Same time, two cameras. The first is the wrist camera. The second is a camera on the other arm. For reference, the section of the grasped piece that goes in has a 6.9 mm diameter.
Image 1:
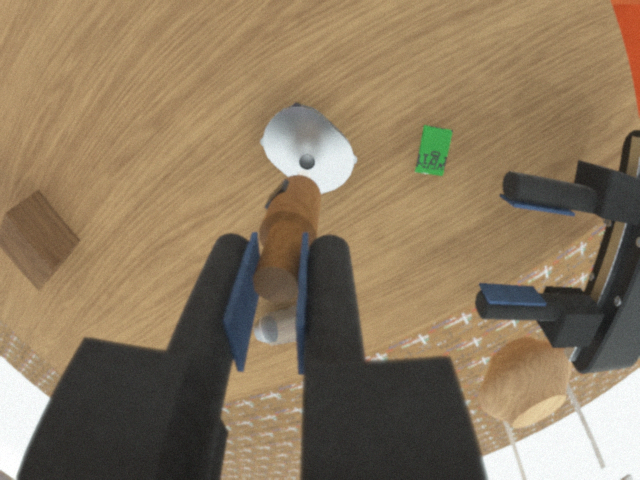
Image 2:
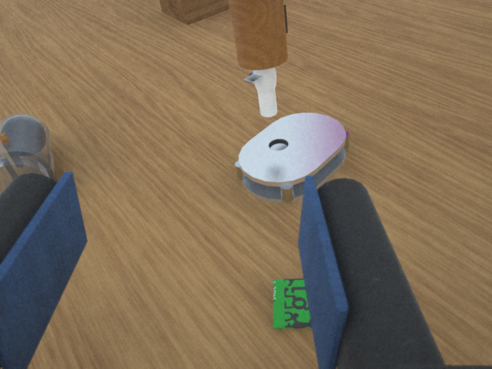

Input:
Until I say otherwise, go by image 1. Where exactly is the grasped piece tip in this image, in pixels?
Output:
[303, 176]
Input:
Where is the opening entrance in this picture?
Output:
[307, 162]
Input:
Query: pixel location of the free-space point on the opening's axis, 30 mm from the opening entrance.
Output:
[304, 183]
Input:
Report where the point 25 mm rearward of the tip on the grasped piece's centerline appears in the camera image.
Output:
[297, 198]
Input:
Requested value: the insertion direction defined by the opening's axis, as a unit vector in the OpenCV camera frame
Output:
[0.00, -0.53, 0.85]
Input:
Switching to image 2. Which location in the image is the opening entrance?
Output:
[278, 144]
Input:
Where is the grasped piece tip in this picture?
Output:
[268, 113]
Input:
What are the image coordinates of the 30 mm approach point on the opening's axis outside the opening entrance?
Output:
[271, 81]
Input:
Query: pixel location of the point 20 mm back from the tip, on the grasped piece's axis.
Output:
[263, 66]
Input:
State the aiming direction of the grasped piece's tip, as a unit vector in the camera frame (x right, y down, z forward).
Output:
[0.13, 0.77, 0.62]
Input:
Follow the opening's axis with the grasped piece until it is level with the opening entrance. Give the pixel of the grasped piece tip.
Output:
[272, 144]
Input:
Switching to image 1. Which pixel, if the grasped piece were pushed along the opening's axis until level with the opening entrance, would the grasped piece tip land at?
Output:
[305, 166]
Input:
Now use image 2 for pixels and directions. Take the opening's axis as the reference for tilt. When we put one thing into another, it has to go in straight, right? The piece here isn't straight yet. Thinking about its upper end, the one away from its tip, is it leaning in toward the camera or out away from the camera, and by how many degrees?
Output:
Out away from the camera, 3 degrees.
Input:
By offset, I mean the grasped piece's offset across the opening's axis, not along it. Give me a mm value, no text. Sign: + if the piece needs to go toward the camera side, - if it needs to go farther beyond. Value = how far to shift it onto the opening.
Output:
0.9
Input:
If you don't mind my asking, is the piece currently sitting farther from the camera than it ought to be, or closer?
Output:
farther
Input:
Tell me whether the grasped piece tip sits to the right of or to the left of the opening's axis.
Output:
Left
